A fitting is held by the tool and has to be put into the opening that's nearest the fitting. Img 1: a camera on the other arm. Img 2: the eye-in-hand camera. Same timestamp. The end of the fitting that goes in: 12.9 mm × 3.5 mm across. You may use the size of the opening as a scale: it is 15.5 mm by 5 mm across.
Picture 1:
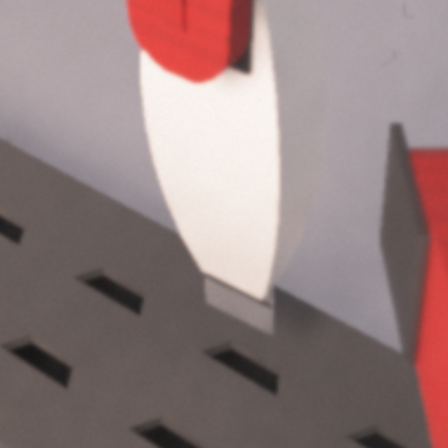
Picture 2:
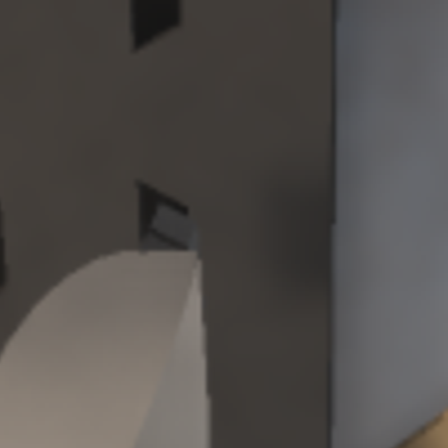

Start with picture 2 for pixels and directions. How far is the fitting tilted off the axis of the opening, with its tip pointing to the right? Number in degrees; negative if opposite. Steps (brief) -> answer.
Tip at [183, 262]
30 mm back along its center line: [129, 401]
If it were straight, that would be at [142, 404]
The difference has a component of 13.4 px to the left
At about 11.9 px/mm, that's 13.4 / 11.9 = 1.1 mm
Its tail end leans asin(1.1 / 30) = 2° that way, so its tip points to the right
=> 2
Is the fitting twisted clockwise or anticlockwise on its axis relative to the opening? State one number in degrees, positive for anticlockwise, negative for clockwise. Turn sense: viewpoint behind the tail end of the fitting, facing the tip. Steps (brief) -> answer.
Across its tip, its midline runs from [167, 262] to [200, 262]
Matched to the opening, that would run from [167, 261] to [200, 263]
So it's rolled about 2° anticlockwise
=> 2
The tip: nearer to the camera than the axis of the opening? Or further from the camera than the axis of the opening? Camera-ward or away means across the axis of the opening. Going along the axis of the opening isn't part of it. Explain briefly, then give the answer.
Picture 2: tip at [183, 262], opening at [164, 250]
Picture 1: tip at [245, 312], opening at [246, 363]
Let g be the gap along the axis, d the offset away from picture 2's camera, and s the offset to the right in picture 2
s ≈ 2.2 mm
In picture 2 it looks 0.5 mm out along the axis: 0.41 g + 0.91 d - 0.01 s = 0.5
In picture 1 it looks 8.2 mm out along the axis: 0.62 g - 0.63 d + 0.48 s = 8.2
Solving: g = 8.3 mm, d = -3.2 mm
=> Nearer
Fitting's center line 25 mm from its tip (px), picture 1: [239, 206]
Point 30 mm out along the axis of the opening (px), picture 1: [246, 238]
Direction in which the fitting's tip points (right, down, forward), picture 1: [0.07, 0.73, 0.67]
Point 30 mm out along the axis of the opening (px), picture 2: [122, 383]
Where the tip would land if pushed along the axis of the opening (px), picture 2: [193, 229]
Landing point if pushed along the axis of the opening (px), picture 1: [245, 345]
